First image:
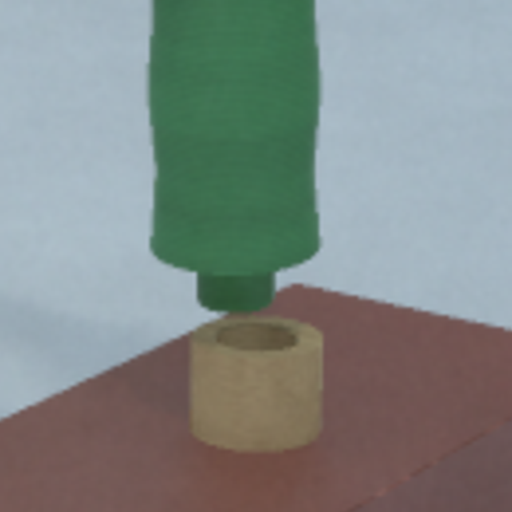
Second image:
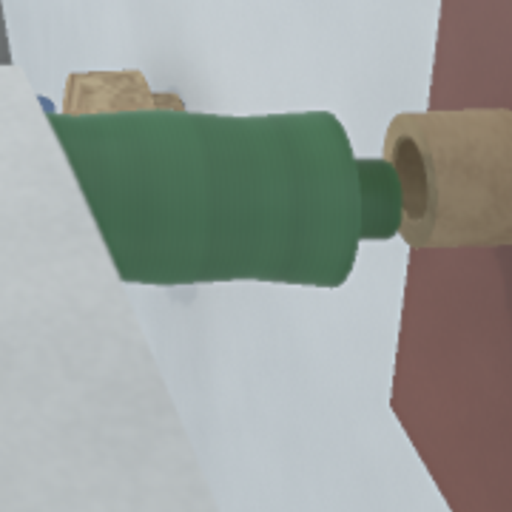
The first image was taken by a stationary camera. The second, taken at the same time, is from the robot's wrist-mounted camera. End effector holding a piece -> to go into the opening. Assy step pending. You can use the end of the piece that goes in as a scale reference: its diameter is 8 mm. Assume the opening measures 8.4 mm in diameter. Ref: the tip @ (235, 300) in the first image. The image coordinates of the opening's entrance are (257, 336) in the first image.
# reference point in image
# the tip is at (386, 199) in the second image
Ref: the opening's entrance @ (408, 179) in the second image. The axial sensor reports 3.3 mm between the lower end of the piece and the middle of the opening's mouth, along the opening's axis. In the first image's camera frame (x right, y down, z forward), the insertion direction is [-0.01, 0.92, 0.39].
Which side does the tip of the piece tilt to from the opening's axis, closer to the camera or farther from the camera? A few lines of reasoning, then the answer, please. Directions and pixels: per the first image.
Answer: Tip at (235, 300)
20 mm back along its center line: (234, 111)
If it were straight, that would be at (240, 109)
The difference has a component of 2.5 px closer to the camera
At about 2.59 px/mm, that's 2.5 / 2.59 = 1.0 mm
Its tail end leans asin(1.0 / 20) = 3° that way, so its tip points farther from the camera
Answer: farther

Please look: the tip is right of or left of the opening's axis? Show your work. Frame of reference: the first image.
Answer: Tip at (235, 300), opening at (257, 336)
Gap along the axis ≈ 3.3 mm
Pushed straight in, it lands at (234, 330)
Its miss has a component of 23.0 px left
Scale that way ≈ 9.78 px/mm
Offset = 23.0 / 9.78 = 2.4 mm
Answer: left

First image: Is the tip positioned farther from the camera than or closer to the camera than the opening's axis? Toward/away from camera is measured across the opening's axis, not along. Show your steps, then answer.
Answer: The first image: tip at (235, 300), opening at (257, 336)
The second image: tip at (386, 199), opening at (408, 179)
Let g be the gap along the axis, d the offset away from the first image's camera, and s the offset to the right in the first image
s ≈ -2.4 mm
In the first image it looks 3.7 mm out along the axis: 0.95 g + 0.32 d = 3.7
In the second image it looks 1.8 mm across the axis (down is positive): 1.0 d + 0.02 s = 1.8
Solving: g = 3.3 mm, d = 1.8 mm
Answer: farther

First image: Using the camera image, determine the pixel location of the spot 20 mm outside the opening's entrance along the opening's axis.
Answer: (263, 146)

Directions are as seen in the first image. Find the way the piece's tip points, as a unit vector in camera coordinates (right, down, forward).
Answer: [0.03, 0.90, 0.43]

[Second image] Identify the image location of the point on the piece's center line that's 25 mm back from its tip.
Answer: (132, 196)

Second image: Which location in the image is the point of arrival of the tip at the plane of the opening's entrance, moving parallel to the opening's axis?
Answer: (420, 197)
